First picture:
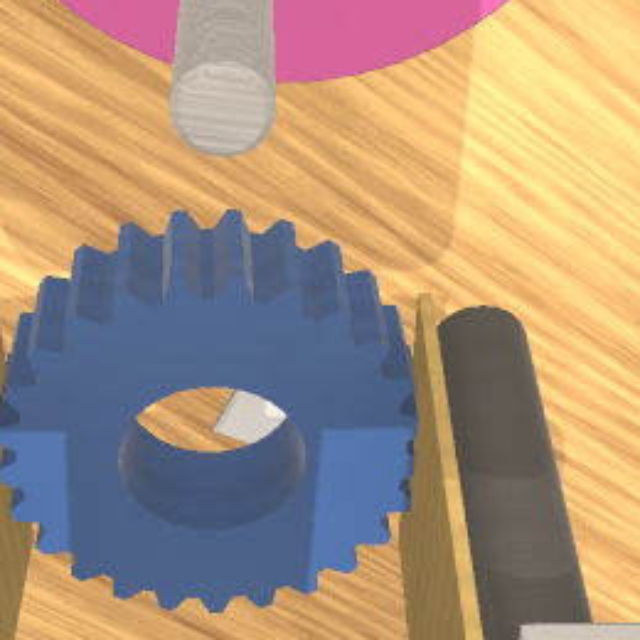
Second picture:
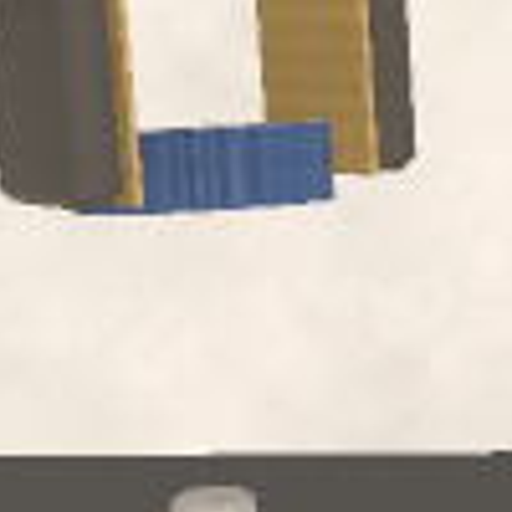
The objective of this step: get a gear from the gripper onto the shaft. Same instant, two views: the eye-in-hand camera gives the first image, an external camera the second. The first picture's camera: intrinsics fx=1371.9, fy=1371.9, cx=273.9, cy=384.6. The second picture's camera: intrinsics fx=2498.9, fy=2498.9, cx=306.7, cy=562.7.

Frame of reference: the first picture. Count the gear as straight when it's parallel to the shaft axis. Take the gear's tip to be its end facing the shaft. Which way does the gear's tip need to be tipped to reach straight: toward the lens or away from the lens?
Toward the lens, by 2°.
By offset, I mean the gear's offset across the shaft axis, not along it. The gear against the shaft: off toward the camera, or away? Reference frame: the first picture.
away
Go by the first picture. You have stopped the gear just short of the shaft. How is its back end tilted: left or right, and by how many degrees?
Right, 2°
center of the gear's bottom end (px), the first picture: (211, 385)
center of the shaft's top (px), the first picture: (222, 115)
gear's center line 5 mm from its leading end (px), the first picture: (211, 432)
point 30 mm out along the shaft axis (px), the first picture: (214, 337)
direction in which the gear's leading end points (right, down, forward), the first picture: [-0.05, -0.60, 0.80]
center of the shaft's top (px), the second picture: (212, 492)
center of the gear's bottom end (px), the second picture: (204, 206)
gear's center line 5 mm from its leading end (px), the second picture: (201, 156)
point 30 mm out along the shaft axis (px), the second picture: (190, 207)
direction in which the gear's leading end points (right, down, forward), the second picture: [0.06, 0.98, 0.19]
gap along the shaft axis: 30 mm
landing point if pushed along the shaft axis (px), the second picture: (226, 498)
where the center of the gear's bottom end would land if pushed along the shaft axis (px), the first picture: (219, 154)
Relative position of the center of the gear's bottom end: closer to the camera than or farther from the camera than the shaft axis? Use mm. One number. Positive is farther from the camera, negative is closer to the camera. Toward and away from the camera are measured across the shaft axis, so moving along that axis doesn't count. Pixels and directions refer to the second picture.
-3
